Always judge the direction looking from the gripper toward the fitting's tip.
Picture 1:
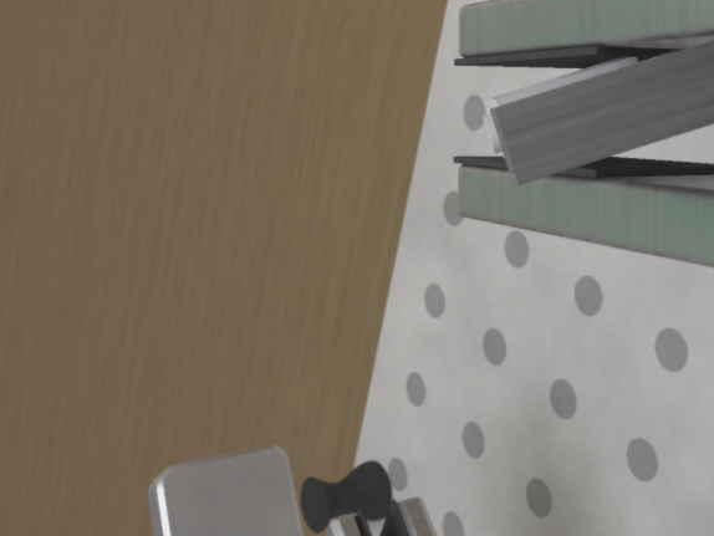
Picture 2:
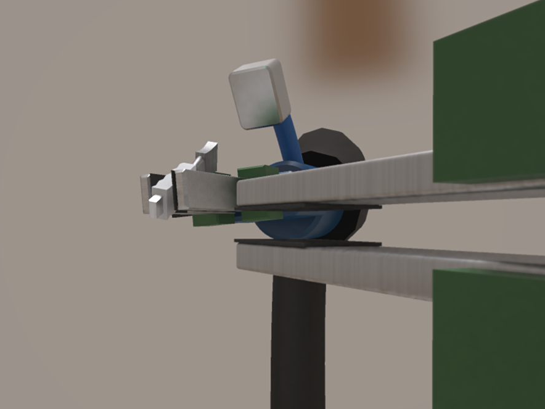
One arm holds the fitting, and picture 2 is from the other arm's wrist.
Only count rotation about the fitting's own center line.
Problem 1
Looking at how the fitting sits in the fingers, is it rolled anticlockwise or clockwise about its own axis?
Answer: anticlockwise
